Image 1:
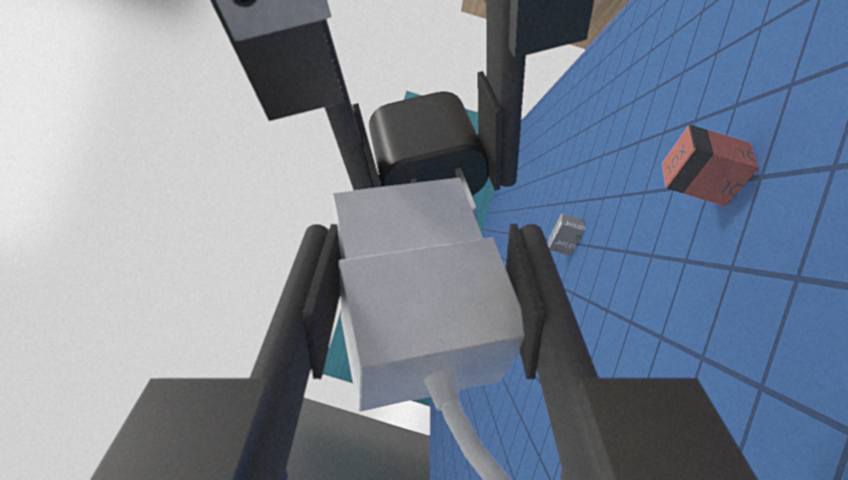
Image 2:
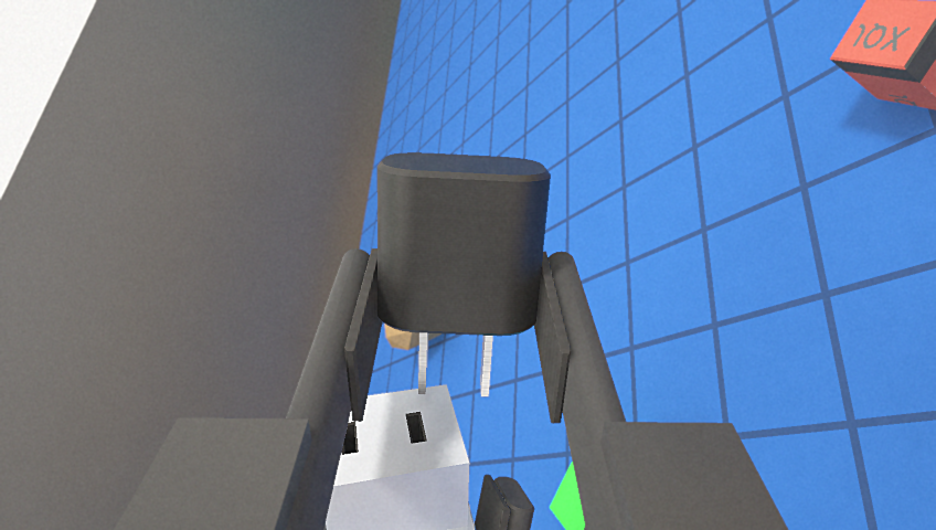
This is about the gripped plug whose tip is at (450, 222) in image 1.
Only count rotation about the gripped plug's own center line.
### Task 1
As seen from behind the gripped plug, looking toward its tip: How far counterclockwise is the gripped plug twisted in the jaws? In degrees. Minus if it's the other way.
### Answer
+0.2
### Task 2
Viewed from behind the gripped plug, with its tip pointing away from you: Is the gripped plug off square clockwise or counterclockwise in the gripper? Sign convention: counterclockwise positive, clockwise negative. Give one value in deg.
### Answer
+0.2
